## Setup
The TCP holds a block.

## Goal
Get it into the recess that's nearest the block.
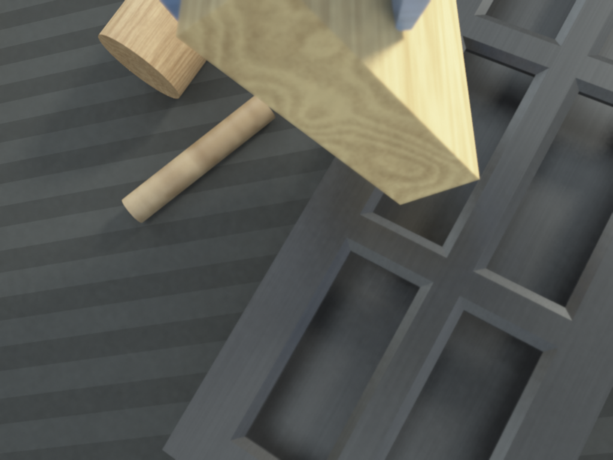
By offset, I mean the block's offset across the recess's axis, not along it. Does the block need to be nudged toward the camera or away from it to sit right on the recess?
Toward it
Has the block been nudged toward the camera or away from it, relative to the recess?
Away from it
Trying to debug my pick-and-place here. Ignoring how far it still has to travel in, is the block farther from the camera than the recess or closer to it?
Farther
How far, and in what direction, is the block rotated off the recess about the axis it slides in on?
34 degrees counterclockwise
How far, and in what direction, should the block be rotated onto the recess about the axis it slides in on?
34 degrees clockwise
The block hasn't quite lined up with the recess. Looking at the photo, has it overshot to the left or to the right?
It has overshot to the left.
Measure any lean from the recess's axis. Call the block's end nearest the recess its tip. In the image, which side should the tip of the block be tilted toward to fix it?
Left
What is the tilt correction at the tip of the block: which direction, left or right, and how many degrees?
Left, 28°
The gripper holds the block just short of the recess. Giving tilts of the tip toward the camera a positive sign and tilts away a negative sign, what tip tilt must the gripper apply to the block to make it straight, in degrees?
-5°
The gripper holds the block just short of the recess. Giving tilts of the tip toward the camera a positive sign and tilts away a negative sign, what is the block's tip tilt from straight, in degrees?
+5°
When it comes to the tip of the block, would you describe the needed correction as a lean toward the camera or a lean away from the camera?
Away
